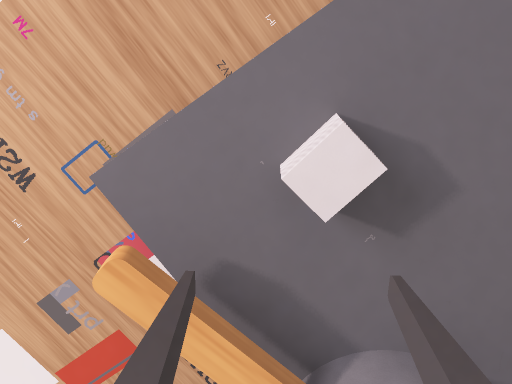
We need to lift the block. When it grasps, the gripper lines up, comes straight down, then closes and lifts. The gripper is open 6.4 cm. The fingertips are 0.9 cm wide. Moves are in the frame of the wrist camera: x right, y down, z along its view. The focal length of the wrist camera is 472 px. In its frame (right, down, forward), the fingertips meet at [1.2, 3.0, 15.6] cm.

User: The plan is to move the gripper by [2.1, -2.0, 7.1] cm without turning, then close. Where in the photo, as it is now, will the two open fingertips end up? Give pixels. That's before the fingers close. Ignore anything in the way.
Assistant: [258, 211] and [391, 214]

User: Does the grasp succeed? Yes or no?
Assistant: No

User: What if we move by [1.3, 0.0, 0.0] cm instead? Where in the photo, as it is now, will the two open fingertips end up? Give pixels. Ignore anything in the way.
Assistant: [234, 281] and [429, 285]

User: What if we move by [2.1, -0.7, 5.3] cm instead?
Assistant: [258, 242] and [403, 245]

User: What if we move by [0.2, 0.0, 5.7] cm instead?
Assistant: [216, 257] and [358, 260]

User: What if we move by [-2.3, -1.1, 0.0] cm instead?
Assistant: [125, 248] and [319, 252]

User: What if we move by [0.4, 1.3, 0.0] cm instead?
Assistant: [207, 319] and [401, 323]

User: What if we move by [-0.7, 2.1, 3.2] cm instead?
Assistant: [187, 318] and [348, 322]
